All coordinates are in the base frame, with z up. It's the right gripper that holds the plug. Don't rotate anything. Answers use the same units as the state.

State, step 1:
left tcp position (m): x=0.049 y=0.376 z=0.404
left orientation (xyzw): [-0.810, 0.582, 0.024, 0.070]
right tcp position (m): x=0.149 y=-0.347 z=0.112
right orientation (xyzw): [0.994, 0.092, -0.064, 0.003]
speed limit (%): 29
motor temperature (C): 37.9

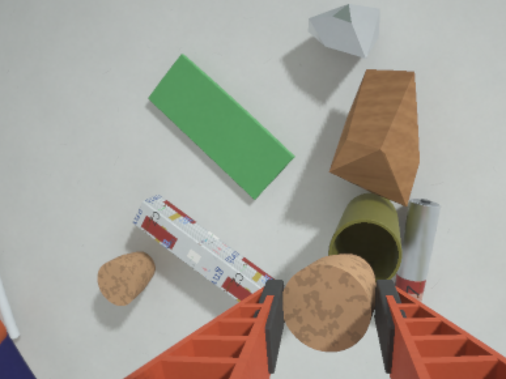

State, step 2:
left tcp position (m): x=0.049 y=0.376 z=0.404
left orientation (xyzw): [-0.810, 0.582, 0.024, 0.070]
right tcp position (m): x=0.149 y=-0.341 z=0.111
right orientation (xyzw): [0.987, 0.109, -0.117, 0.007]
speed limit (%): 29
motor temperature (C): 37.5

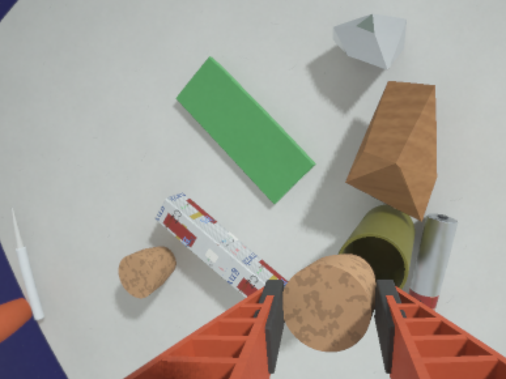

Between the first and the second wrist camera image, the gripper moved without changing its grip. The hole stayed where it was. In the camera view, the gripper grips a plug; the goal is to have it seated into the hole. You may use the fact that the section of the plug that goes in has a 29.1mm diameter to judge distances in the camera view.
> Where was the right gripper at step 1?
x=0.149 y=-0.347 z=0.112
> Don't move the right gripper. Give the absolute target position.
x=0.149 y=-0.341 z=0.111
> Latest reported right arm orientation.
[0.987, 0.109, -0.117, 0.007]
